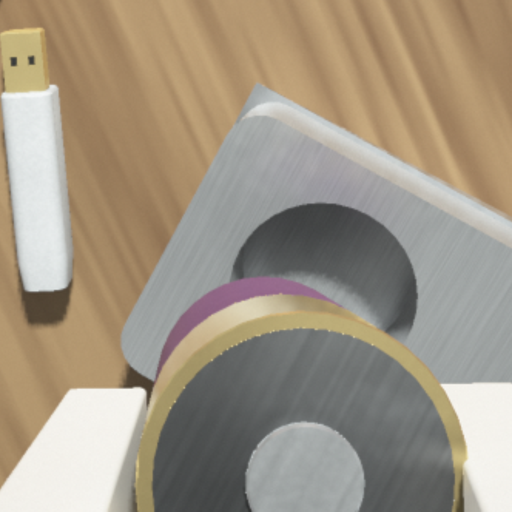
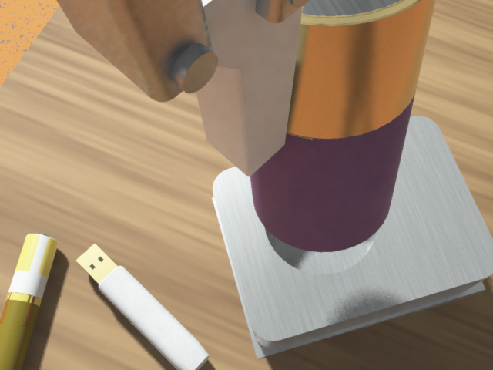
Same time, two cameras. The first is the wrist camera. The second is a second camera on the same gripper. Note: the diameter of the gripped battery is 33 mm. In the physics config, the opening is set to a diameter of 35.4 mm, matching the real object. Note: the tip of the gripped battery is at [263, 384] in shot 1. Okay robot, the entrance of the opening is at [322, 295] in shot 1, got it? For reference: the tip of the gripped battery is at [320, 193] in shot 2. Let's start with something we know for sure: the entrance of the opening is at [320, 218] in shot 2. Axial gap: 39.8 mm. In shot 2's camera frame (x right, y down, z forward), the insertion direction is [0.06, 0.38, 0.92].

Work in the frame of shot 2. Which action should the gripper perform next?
Tilt the gripped battery's rear end 5 degrees right and 15 degrees closer to the camera, pivoting on its leading end. Move the gripped battery 1.1 mm right and 7.4 mm farther from the camera. Then push it straight in.
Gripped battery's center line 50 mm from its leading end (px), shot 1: [293, 456]
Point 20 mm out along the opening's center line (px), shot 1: [316, 327]
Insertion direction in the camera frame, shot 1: [0.14, -0.14, 0.98]
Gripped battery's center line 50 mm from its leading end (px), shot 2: [328, 18]
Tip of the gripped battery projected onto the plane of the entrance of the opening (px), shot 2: [312, 240]
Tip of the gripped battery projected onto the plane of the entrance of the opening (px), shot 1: [286, 309]
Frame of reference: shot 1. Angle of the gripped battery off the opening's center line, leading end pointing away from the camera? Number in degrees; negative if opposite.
14
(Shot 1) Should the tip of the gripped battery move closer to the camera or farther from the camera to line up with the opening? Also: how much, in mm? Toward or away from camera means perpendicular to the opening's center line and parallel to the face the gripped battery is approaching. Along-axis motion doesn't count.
Closer, 4.5 mm
